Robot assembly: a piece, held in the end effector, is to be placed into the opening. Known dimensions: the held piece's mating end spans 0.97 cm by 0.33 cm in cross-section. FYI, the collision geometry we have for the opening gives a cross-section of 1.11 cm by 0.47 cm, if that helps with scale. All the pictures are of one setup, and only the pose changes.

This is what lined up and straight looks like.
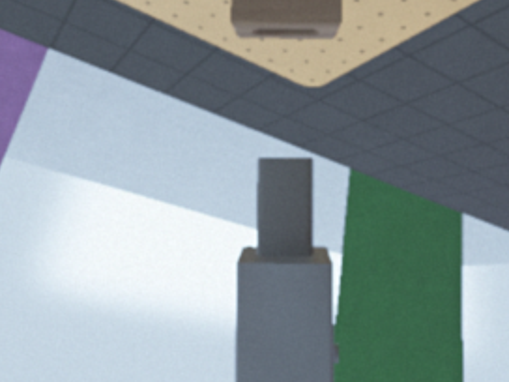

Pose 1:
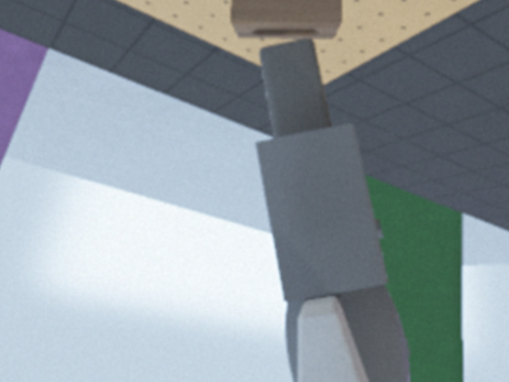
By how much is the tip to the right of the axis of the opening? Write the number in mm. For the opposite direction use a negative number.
0.0
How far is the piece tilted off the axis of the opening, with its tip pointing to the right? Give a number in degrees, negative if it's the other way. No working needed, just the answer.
-11
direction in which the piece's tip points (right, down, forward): [-0.18, -0.96, 0.19]

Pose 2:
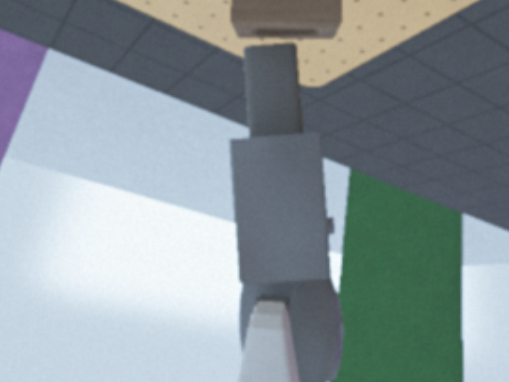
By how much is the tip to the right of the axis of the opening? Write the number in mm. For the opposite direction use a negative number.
-2.8
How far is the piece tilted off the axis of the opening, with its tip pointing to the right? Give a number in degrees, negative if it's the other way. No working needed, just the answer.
-5
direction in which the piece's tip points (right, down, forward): [-0.07, -1.00, 0.06]

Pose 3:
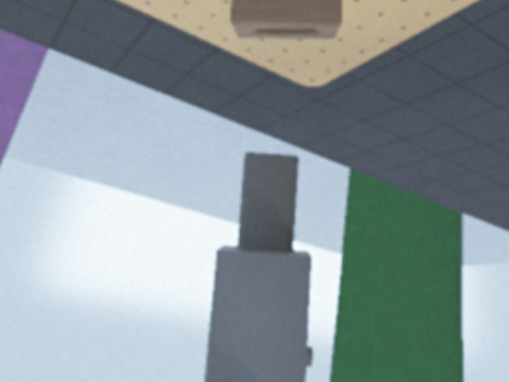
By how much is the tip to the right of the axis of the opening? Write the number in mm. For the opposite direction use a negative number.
-2.4
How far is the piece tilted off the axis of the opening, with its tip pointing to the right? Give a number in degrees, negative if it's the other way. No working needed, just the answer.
4
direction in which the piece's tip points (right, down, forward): [0.07, -0.98, 0.19]

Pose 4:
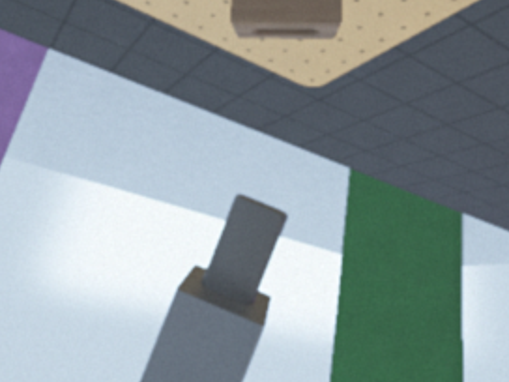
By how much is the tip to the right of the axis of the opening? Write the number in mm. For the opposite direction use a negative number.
-3.9
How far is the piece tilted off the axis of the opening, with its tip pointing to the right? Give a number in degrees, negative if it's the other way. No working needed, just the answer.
21
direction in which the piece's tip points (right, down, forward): [0.37, -0.93, -0.03]

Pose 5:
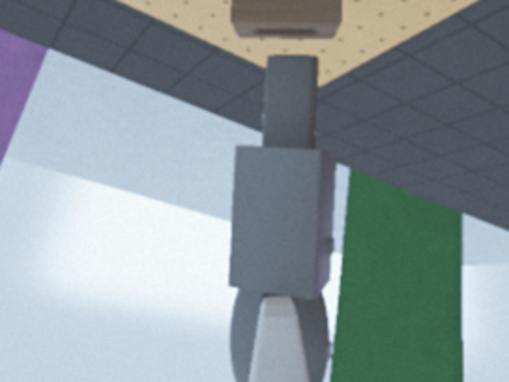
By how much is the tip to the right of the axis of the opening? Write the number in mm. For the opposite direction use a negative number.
1.2
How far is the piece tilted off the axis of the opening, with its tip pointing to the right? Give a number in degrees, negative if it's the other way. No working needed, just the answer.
3
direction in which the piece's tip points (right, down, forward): [0.05, -1.00, 0.05]

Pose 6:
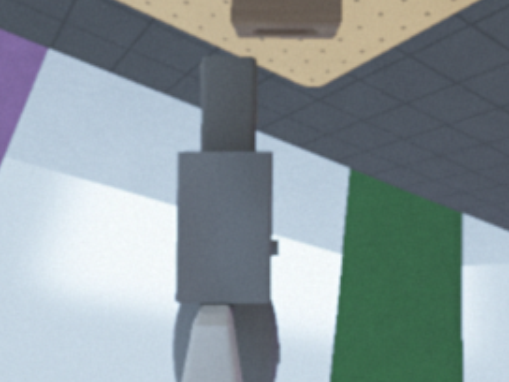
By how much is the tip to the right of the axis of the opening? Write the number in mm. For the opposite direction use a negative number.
-9.8
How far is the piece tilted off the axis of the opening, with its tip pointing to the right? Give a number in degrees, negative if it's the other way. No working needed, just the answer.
0
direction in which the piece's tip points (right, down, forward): [0.01, -1.00, 0.06]

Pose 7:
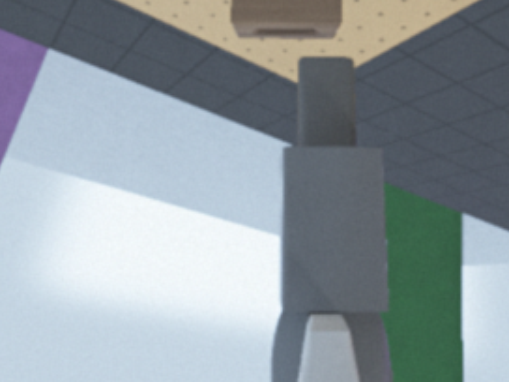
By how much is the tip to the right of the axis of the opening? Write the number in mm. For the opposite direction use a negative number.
6.9
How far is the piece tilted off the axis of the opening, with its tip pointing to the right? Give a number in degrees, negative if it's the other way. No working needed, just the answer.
0
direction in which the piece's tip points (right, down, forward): [0.01, -0.97, 0.22]
